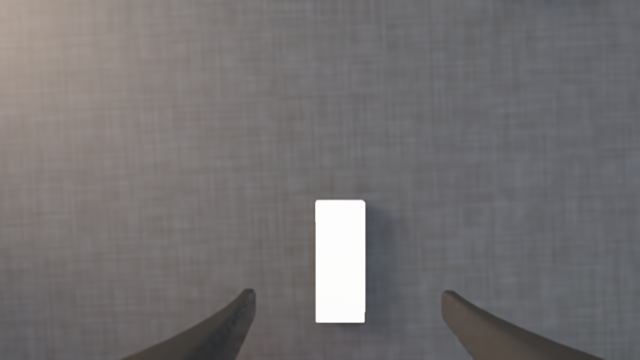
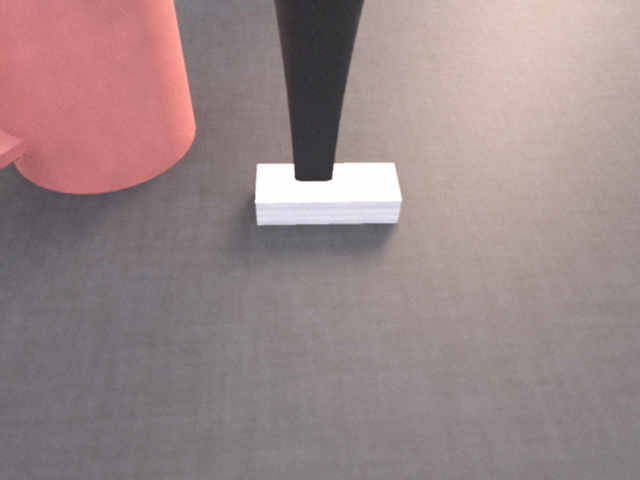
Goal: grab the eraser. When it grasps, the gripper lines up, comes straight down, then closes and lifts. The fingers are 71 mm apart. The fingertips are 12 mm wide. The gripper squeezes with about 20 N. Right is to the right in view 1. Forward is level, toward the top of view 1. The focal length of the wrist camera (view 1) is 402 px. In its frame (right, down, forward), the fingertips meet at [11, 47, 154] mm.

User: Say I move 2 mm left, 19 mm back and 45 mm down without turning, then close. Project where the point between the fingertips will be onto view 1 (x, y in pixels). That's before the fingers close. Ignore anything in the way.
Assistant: [338, 311]

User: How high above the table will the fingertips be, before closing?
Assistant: 4 mm

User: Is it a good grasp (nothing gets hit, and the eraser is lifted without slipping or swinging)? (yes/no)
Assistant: yes
